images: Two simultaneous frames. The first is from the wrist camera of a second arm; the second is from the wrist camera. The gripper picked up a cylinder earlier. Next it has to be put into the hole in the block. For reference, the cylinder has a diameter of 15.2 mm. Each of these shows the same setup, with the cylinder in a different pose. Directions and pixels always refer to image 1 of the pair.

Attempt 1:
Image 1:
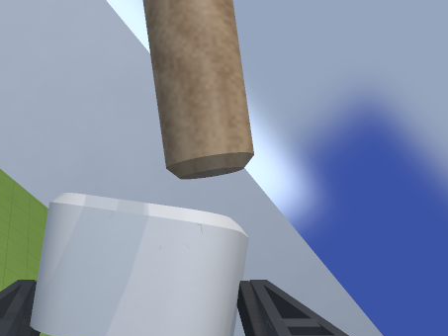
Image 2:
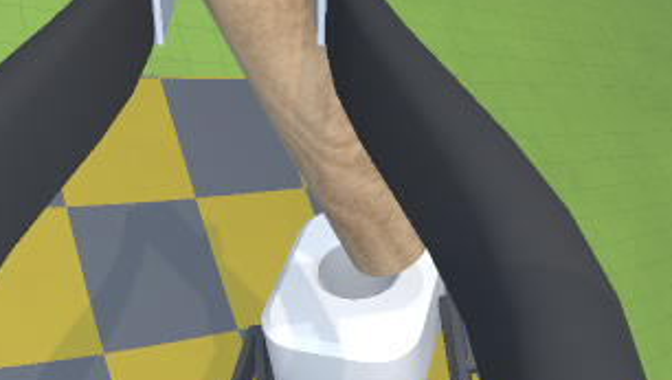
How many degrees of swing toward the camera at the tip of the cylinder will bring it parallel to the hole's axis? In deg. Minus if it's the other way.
1
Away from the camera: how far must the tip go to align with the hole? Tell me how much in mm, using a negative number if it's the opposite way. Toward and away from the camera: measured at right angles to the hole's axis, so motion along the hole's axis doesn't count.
4
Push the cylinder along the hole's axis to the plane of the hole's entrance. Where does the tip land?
[204, 218]

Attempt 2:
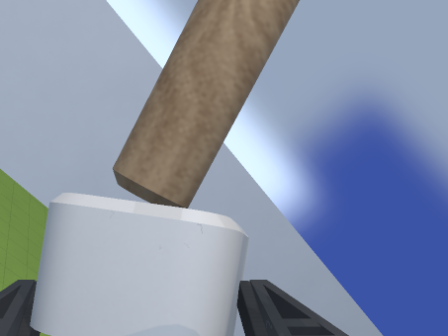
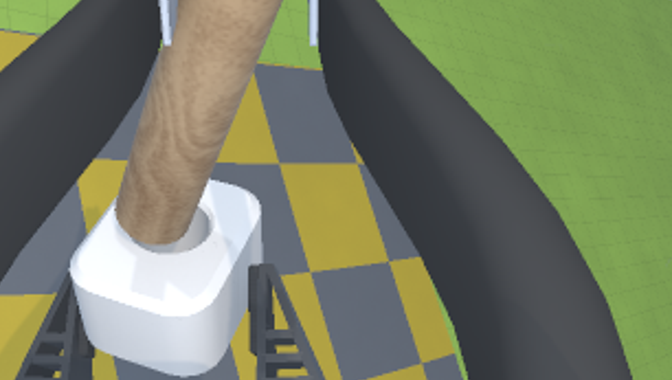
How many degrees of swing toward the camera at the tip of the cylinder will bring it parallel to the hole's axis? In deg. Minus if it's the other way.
8
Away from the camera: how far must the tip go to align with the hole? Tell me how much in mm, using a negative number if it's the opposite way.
1
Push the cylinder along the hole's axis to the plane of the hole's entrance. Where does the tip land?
[143, 209]

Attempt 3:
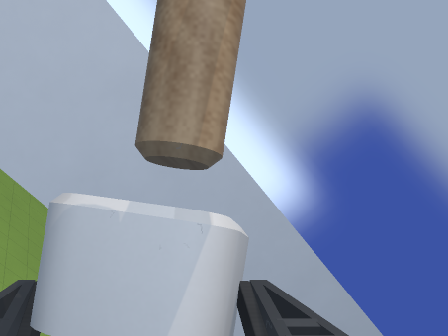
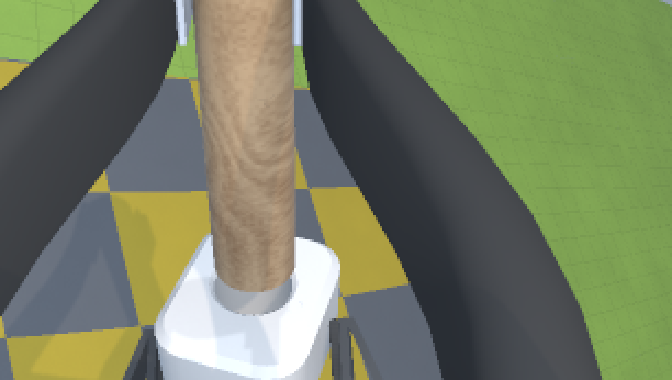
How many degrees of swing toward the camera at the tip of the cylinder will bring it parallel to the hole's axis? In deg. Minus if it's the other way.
0
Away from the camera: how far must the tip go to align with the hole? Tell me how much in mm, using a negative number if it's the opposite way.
4
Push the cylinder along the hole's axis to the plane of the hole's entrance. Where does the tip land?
[168, 212]
